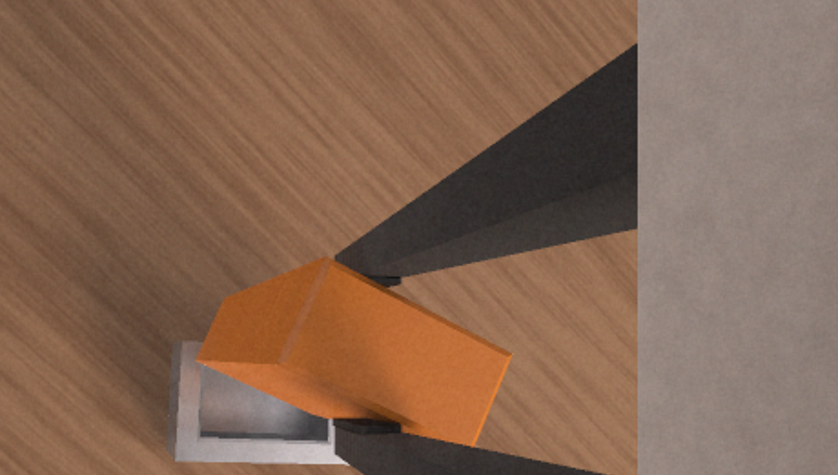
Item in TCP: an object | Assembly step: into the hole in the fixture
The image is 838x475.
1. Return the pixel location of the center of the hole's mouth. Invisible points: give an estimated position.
(268, 404)
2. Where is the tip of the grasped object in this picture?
(268, 357)
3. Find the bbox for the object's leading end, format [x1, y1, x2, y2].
[200, 304, 333, 408]
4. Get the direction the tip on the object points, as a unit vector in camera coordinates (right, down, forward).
[-0.30, 0.00, 0.95]
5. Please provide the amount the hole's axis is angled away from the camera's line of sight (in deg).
12
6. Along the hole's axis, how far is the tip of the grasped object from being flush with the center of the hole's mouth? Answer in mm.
Can't tell exactly from nearly end-on: roughly 0 to 19 mm. A look from the side would settle it.
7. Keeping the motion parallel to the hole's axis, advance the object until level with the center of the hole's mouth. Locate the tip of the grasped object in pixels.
(260, 357)
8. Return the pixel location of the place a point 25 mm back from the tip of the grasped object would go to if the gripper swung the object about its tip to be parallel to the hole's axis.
(288, 356)
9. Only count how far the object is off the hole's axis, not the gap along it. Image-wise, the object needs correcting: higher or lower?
Lower
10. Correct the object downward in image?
Yes
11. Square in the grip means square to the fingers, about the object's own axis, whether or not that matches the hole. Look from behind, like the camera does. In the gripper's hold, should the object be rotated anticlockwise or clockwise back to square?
It should be rotated anticlockwise by 25 degrees.
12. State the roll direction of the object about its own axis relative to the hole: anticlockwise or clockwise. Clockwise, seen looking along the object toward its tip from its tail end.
Clockwise
